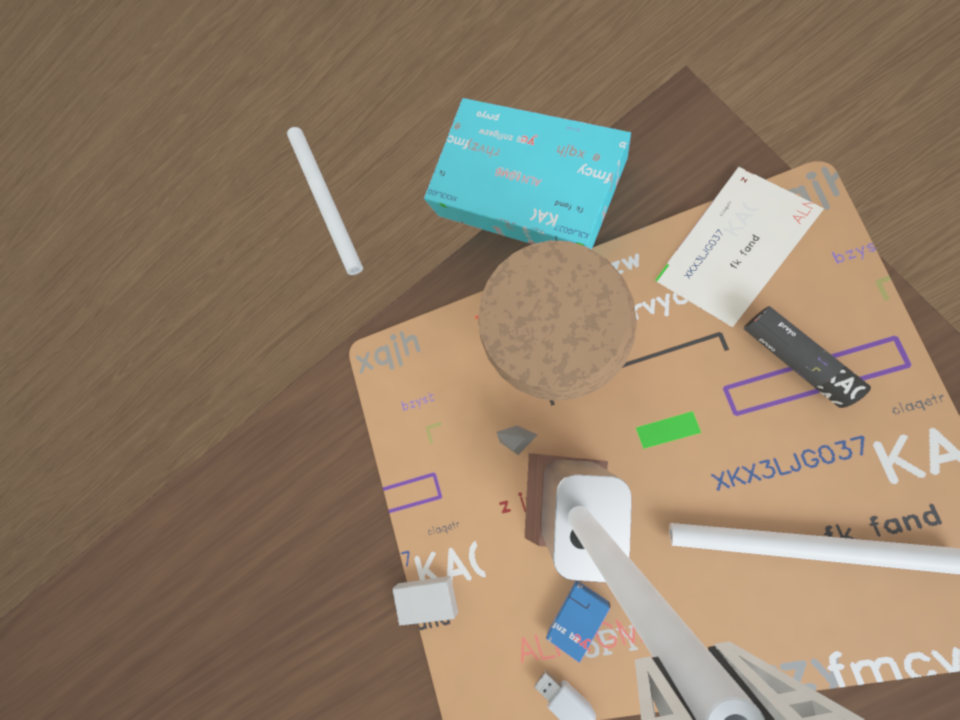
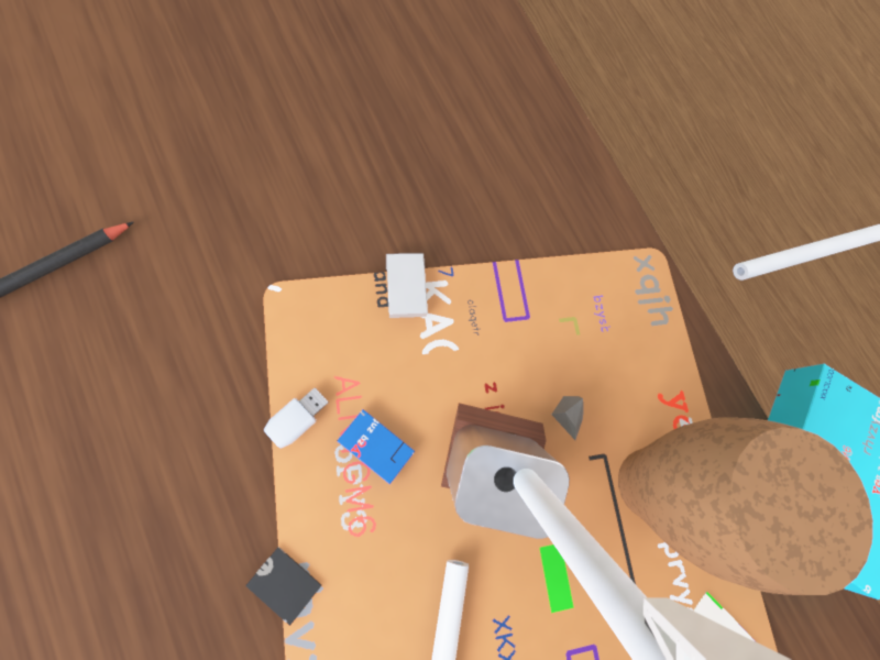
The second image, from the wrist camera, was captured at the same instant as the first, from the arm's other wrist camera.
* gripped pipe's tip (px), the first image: (579, 518)
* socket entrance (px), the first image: (581, 537)
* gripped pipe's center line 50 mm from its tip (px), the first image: (607, 555)
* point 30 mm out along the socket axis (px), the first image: (596, 560)
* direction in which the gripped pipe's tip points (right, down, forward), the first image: [0.01, 0.07, 1.00]
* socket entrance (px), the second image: (506, 479)
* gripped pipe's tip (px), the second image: (525, 480)
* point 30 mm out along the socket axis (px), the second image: (522, 503)
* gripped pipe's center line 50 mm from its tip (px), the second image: (560, 525)
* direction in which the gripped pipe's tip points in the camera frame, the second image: [-0.07, 0.00, 1.00]
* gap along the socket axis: 0.1 mm
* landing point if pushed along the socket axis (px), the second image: (525, 480)
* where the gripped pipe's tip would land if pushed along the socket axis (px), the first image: (579, 517)
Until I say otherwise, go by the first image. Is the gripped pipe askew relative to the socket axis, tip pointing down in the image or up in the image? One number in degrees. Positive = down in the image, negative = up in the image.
0
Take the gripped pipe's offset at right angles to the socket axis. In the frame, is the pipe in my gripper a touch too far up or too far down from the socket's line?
up
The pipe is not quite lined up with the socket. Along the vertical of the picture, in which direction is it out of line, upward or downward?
Upward
